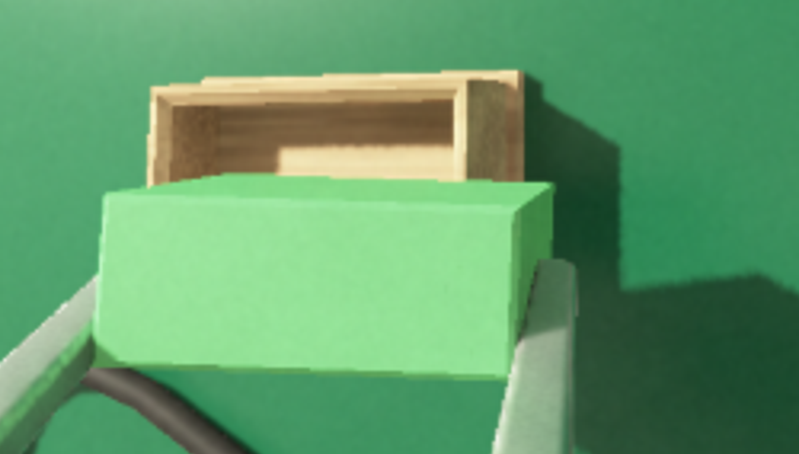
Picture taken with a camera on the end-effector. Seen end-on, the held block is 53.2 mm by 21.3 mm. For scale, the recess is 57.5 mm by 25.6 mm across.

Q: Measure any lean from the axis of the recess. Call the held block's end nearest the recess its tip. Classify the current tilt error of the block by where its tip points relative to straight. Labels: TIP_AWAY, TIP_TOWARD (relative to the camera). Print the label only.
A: TIP_AWAY
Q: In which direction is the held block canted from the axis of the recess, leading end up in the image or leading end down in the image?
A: Up
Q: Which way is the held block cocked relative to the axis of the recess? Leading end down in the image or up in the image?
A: Up
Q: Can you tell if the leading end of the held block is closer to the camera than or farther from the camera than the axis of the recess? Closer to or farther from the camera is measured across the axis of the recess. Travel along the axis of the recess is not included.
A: Closer
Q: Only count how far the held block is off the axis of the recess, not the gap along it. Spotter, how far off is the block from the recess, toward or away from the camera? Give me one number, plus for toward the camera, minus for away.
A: +22.2 mm
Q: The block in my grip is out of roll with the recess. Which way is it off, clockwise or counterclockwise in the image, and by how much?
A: Clockwise, by 2°.
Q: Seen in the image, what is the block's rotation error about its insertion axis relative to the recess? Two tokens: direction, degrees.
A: clockwise 2
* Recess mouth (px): (300, 174)
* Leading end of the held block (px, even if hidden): (389, 244)
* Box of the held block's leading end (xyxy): [229, 179, 548, 311]
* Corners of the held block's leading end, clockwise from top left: (238, 179), (548, 188), (544, 311), (229, 300)
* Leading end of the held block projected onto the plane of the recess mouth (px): (420, 238)
